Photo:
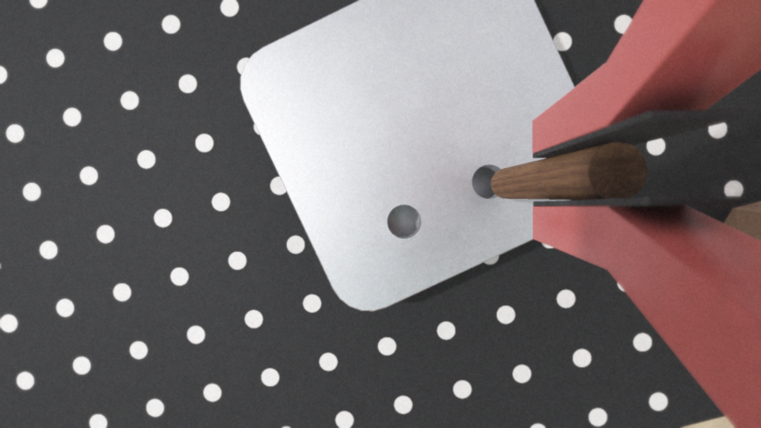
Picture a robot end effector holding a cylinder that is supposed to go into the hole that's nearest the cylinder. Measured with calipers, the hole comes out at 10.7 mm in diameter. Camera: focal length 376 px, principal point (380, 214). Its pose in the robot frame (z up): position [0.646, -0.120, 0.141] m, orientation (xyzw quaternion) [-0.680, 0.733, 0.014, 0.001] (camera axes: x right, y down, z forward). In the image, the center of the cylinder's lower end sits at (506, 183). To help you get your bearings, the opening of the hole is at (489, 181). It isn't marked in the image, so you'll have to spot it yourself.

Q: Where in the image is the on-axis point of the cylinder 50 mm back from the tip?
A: (607, 172)
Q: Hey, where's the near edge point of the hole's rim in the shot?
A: (472, 185)
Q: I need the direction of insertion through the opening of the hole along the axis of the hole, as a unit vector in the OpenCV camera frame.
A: [0.02, -0.02, 1.00]
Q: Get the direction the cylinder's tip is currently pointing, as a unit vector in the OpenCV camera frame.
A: [0.01, -0.05, 1.00]
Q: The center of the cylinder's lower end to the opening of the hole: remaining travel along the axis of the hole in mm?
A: 7.8 mm
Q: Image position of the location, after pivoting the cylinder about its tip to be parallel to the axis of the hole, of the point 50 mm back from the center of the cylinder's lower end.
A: (604, 163)
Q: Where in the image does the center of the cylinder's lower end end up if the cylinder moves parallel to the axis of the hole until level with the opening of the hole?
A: (498, 185)
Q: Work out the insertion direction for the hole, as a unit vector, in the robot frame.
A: [0.00, 0.00, -1.00]
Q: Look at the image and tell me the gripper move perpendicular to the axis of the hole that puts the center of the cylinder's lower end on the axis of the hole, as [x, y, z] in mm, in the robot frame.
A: [1.2, 2.8, 0.0]
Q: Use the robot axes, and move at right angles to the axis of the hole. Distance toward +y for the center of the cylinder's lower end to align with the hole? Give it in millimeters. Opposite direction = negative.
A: +2.8
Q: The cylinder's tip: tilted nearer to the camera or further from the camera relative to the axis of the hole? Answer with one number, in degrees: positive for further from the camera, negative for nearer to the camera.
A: -0.1
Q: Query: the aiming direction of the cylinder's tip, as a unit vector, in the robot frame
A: [0.03, 0.01, -1.00]
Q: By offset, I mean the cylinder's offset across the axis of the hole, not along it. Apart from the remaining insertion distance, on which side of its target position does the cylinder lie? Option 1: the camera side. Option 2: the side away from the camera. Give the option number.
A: 2
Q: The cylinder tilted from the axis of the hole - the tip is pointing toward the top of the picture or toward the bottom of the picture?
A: up
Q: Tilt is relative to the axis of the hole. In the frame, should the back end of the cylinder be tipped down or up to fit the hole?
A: up
